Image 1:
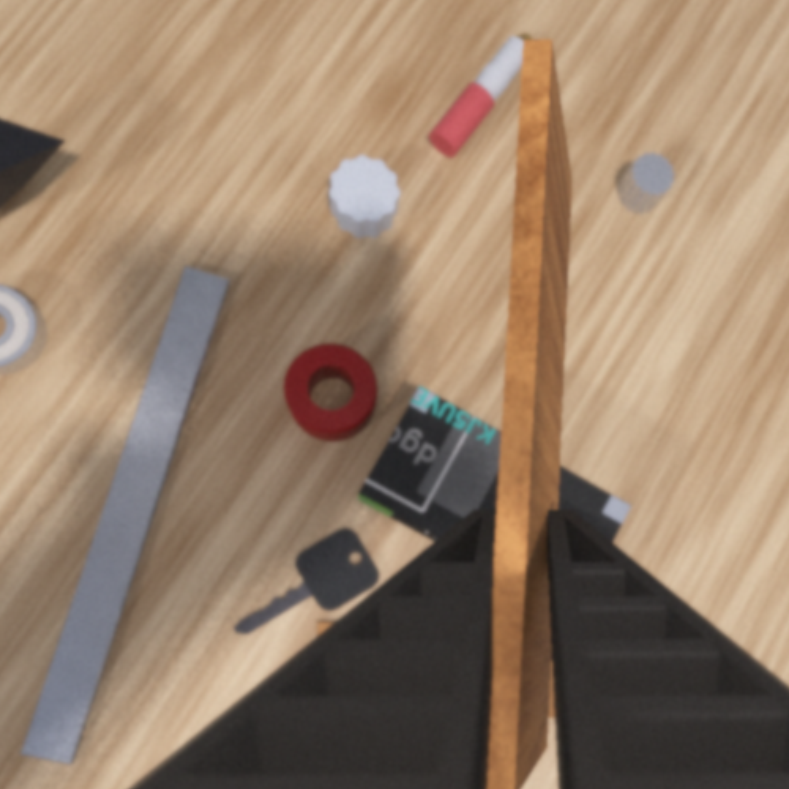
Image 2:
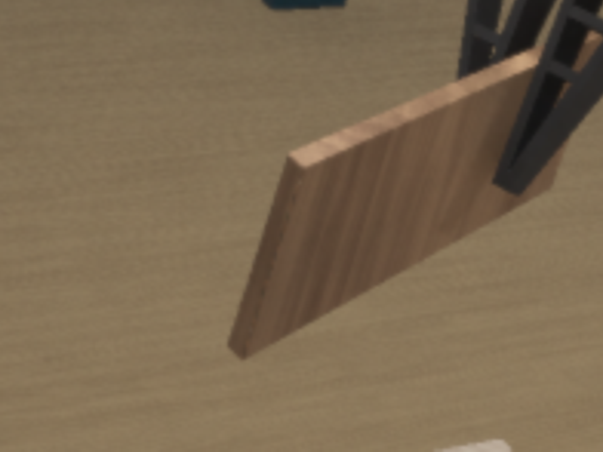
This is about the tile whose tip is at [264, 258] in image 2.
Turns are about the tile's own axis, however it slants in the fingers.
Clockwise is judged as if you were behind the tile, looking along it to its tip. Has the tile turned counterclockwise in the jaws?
yes
